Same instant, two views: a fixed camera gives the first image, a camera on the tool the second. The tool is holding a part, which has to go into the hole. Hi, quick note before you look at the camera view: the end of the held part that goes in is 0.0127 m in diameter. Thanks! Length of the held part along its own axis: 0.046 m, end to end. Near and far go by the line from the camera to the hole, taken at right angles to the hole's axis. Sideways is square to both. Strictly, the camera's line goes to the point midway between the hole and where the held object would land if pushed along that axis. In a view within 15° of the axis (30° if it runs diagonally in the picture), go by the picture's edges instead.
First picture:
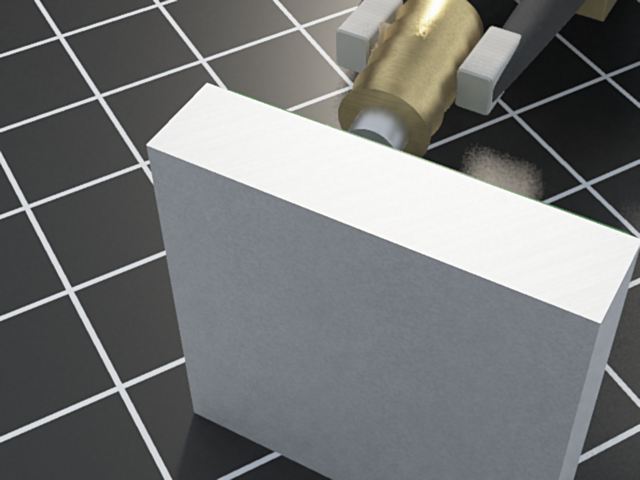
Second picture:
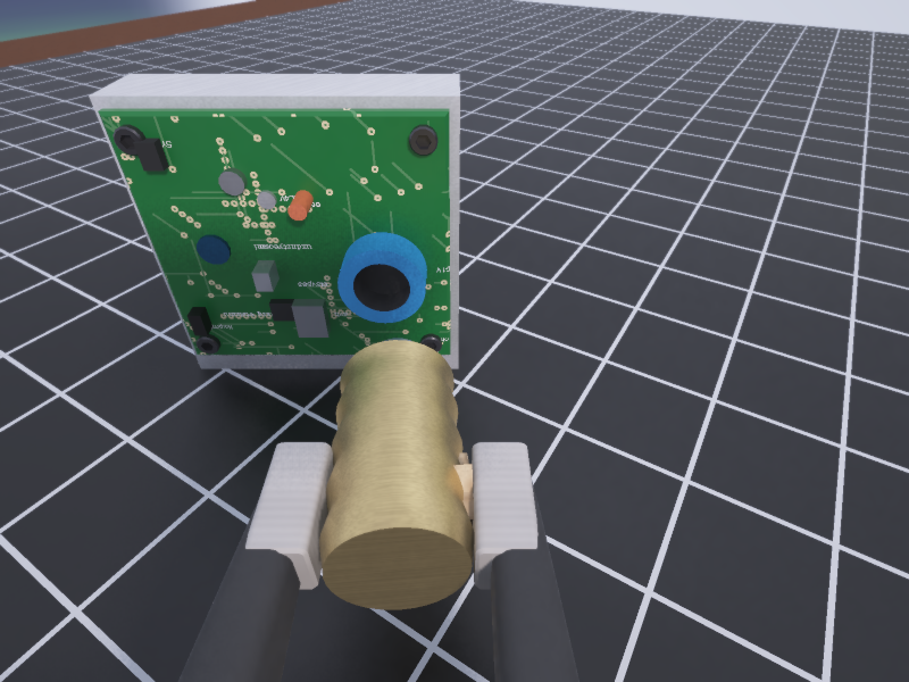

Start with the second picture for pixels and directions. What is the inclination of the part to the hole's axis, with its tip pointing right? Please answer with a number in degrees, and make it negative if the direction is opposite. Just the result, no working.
-4
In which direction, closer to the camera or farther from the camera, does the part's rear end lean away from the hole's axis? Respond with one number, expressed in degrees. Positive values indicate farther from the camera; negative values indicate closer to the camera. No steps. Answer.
-4
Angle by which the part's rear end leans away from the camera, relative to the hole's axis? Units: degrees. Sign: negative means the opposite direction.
-4
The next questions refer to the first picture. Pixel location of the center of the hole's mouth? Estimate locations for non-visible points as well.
x=336, y=235
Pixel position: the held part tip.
x=370, y=149
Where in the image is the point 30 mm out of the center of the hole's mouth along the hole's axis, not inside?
x=402, y=147
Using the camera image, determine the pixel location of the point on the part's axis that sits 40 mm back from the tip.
x=434, y=38
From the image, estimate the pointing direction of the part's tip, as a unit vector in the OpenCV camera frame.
[-0.41, 0.71, -0.57]
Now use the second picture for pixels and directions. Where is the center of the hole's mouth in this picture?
x=381, y=288
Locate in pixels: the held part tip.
x=397, y=361
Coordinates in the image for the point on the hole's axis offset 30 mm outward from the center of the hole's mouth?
x=366, y=373
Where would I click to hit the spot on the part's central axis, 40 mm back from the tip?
x=398, y=533
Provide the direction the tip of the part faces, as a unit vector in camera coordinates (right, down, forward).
[-0.09, -0.59, 0.80]
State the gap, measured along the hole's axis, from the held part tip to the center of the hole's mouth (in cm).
2.62 cm
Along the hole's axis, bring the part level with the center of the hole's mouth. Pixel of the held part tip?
x=406, y=289
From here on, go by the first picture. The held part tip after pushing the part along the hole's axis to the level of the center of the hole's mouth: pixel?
x=310, y=226
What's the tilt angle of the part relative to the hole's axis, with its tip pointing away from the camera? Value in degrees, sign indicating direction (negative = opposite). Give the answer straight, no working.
+1
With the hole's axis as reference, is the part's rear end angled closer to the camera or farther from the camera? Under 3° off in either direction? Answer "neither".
neither
